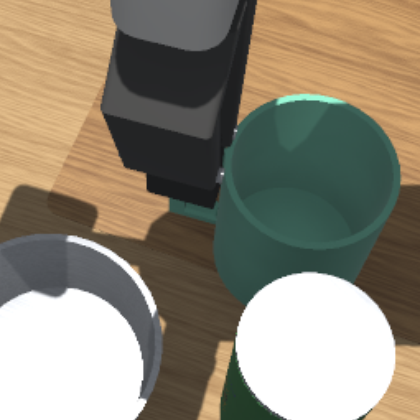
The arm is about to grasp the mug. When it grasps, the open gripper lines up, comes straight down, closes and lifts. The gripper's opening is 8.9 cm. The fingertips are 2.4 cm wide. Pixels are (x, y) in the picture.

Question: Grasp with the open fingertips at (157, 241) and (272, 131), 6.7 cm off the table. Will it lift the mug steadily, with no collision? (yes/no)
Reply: no
